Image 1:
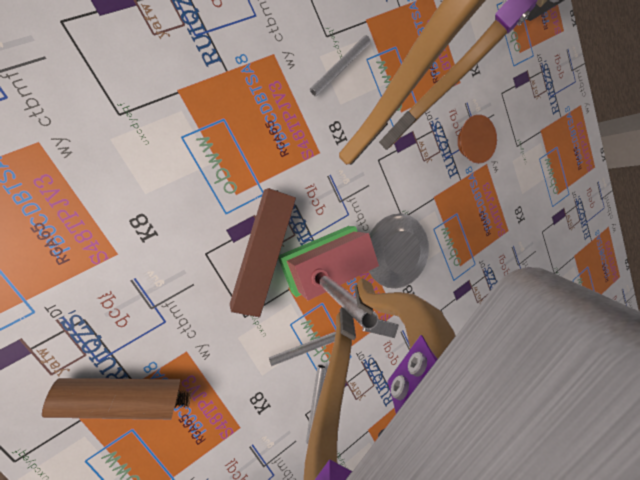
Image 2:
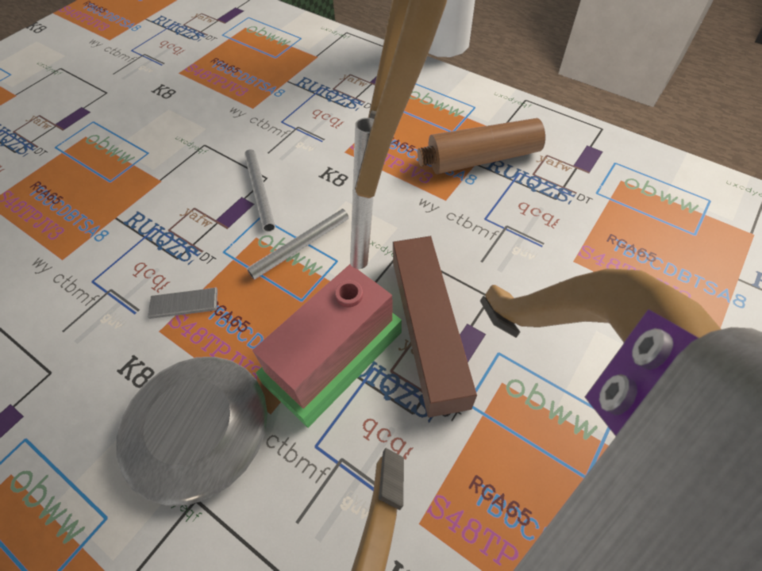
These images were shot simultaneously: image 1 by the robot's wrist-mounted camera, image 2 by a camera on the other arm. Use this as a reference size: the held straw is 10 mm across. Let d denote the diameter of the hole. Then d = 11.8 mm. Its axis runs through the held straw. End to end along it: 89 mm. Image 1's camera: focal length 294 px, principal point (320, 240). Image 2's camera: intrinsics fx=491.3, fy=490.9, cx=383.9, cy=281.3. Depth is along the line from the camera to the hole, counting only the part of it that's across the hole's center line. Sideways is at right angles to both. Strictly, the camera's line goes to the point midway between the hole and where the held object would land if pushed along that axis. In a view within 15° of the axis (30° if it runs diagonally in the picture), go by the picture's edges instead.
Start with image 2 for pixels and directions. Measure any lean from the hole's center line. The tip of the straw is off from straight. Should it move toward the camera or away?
away
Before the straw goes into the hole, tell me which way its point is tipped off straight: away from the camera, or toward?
Toward
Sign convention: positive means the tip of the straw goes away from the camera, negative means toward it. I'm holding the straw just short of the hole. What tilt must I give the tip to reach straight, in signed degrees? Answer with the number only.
2
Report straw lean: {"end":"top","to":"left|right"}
{"end":"top","to":"right"}
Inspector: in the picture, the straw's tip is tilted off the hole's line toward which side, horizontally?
Left
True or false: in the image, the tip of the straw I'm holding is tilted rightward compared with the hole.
False
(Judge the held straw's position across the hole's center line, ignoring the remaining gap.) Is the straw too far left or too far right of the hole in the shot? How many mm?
Right, 8 mm
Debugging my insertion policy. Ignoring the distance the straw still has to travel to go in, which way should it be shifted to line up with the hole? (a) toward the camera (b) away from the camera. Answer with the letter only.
b
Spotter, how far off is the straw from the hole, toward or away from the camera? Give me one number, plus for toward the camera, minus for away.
+2 mm
